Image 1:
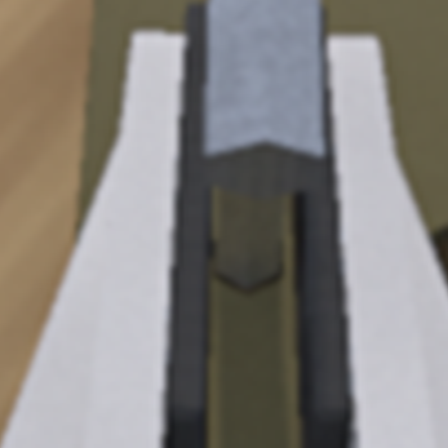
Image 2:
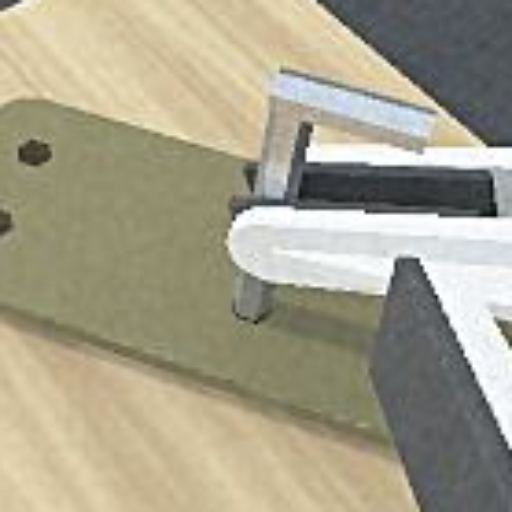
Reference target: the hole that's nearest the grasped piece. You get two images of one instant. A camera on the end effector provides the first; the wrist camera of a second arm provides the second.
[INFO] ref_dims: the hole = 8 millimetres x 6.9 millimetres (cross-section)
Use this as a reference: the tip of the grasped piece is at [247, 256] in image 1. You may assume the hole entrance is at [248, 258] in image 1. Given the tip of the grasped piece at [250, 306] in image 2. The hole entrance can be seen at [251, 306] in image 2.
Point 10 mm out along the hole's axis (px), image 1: [249, 215]
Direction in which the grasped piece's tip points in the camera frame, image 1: [-0.05, 0.58, 0.81]
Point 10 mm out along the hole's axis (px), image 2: [257, 277]
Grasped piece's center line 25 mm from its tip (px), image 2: [267, 228]
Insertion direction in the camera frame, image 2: [0.01, 0.61, 0.79]
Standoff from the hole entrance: 0.2 mm
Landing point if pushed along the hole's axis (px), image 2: [250, 306]
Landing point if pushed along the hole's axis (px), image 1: [247, 257]
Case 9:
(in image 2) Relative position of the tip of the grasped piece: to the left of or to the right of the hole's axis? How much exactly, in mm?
Left, 0.2 mm
